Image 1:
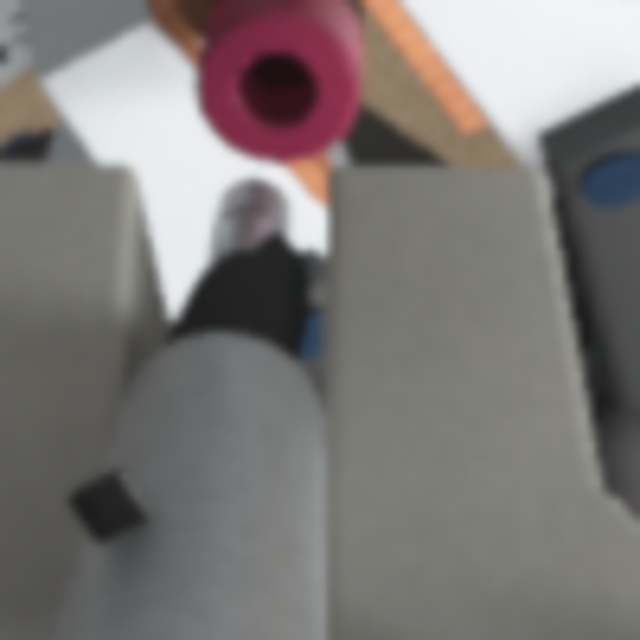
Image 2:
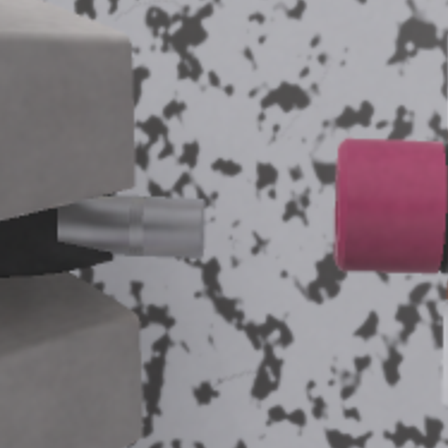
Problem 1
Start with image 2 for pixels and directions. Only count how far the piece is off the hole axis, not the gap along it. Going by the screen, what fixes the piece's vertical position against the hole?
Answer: Bring it higher
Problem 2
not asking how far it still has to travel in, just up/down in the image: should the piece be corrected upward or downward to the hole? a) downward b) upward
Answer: b
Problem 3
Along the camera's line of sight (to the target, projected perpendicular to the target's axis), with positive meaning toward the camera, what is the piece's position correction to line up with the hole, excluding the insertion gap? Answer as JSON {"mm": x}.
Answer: {"mm": -2.5}
